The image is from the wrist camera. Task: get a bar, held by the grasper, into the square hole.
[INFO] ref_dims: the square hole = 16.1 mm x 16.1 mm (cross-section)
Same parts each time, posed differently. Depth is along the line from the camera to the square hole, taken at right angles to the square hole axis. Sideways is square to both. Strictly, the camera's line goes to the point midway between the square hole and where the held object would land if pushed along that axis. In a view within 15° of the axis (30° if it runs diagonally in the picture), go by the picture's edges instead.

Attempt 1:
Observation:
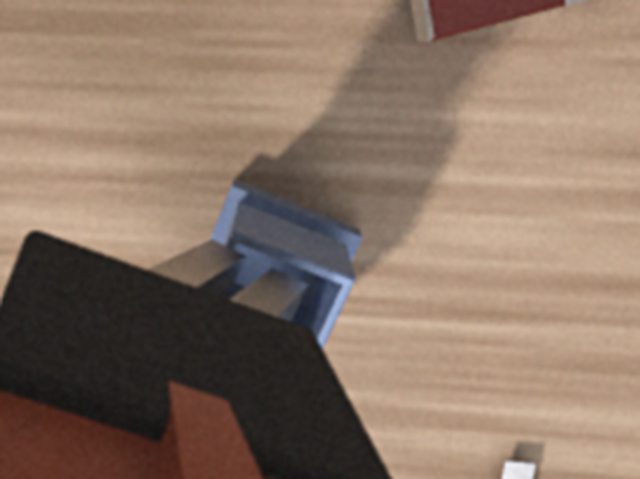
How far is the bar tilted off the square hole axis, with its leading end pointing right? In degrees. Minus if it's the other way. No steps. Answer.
11

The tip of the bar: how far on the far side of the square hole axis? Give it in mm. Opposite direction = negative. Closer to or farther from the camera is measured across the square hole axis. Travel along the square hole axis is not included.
-0.9

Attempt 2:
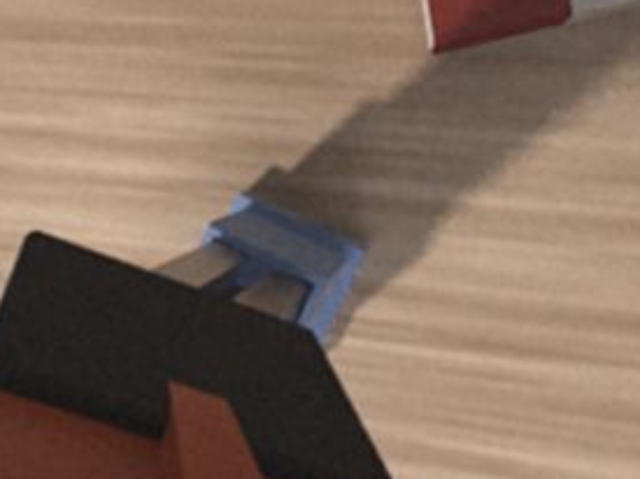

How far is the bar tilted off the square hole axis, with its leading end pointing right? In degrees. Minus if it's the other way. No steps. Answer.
0

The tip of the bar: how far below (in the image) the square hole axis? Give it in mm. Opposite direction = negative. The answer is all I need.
-0.1

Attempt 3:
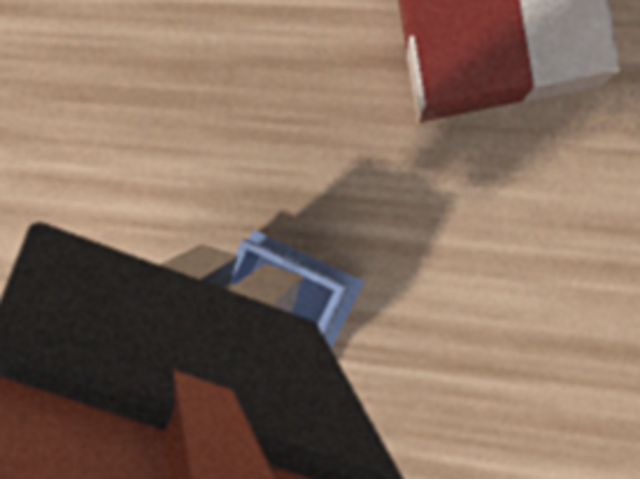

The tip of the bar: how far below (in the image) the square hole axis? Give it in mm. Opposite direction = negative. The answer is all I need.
-1.1

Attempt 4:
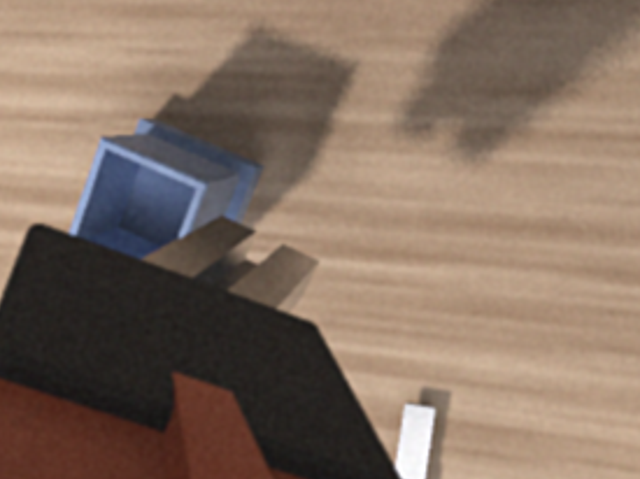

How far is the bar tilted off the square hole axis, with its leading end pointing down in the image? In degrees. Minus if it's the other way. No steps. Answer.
-2

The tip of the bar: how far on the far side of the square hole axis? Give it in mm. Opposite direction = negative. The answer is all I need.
-15.2

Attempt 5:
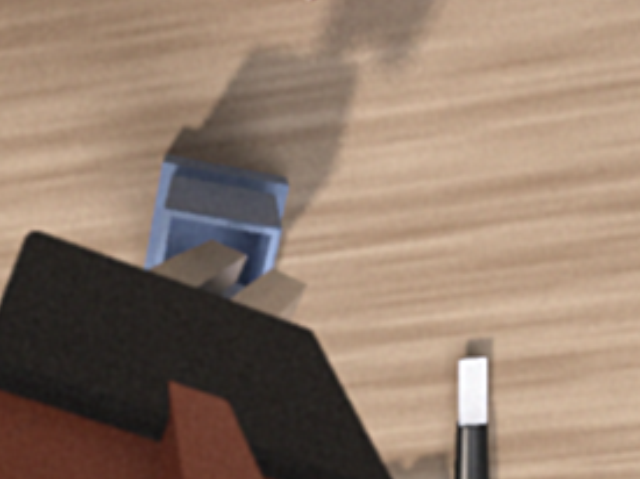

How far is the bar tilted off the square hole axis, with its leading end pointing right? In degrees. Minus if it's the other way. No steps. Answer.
14

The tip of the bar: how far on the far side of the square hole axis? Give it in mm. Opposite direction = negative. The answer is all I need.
-0.5

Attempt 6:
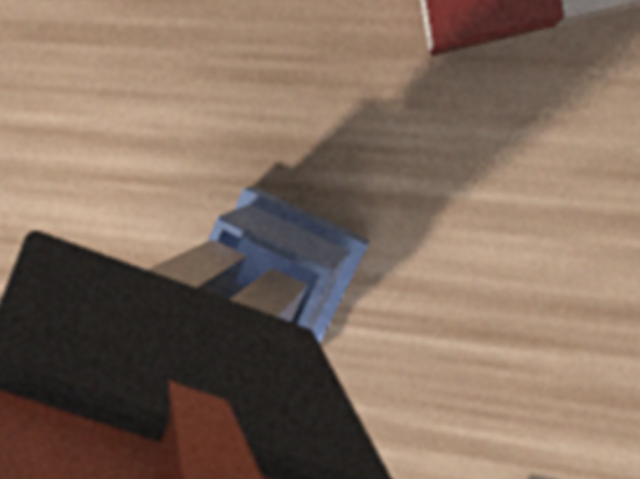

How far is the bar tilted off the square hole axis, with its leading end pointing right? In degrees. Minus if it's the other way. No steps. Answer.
0

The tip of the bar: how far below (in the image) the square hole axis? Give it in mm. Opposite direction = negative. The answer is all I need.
0.0

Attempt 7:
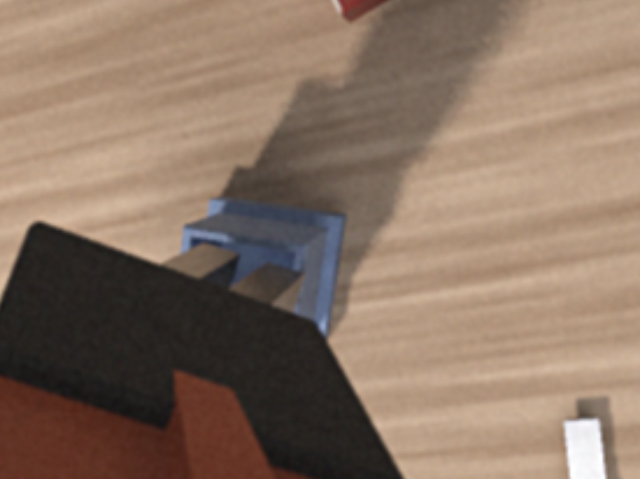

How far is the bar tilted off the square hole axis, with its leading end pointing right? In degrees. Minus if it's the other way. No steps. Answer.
0

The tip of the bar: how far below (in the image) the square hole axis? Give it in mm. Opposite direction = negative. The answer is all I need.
0.3

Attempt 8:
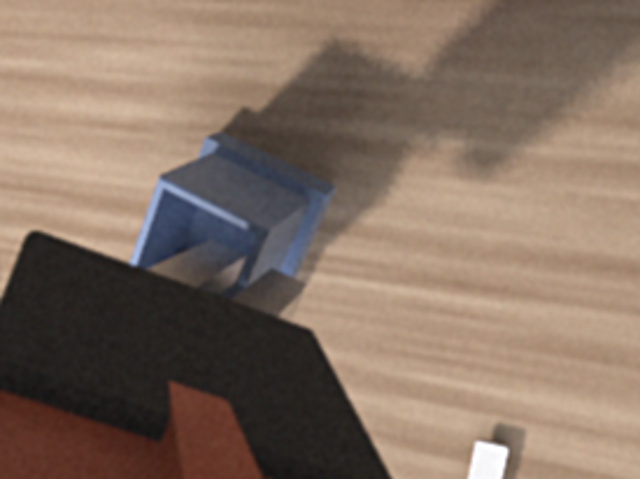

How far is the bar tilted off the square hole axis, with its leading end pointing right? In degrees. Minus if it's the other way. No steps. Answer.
-7

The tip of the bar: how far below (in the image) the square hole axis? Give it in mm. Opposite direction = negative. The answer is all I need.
4.4
